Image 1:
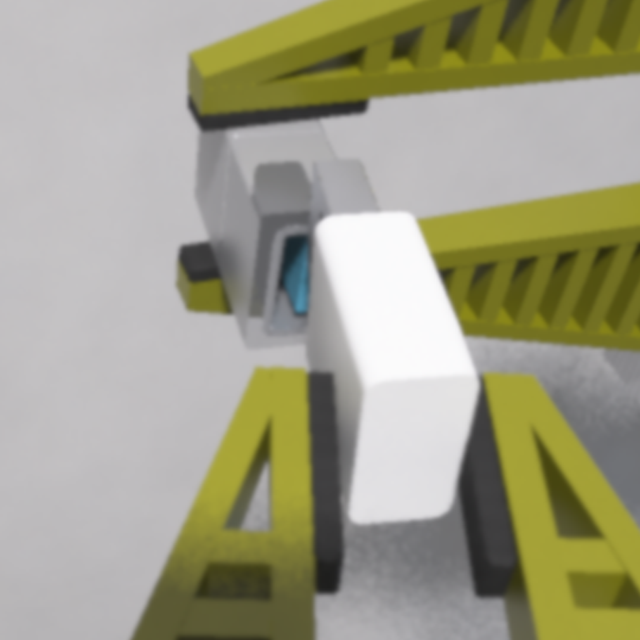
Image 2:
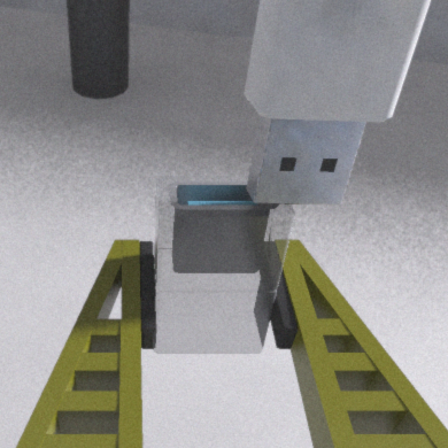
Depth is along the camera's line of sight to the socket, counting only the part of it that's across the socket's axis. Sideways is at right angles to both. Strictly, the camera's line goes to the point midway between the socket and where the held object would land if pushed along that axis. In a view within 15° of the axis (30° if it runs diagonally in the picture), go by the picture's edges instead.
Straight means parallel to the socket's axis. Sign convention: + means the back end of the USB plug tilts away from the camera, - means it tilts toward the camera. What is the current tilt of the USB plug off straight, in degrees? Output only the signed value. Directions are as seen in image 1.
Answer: -5.4

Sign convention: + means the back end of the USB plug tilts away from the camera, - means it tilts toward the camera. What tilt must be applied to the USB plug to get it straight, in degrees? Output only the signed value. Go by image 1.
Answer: +5.4

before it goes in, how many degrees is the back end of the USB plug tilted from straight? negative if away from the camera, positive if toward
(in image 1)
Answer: +5.4°

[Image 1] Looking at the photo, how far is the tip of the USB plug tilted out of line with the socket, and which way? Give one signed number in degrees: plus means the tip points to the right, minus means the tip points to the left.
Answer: 4.1°

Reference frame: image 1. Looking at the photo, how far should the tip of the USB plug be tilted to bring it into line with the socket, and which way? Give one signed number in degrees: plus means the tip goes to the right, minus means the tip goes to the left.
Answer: -4.1°

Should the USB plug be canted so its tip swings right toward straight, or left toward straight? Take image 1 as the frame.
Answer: Left

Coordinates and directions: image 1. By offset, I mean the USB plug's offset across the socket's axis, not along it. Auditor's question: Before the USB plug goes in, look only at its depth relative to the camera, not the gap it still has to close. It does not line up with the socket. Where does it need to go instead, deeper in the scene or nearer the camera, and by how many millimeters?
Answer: Deeper in the scene, 7.5 mm

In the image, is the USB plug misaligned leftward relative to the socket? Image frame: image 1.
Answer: No

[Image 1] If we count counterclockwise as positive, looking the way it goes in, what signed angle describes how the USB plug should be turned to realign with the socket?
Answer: -3.6°
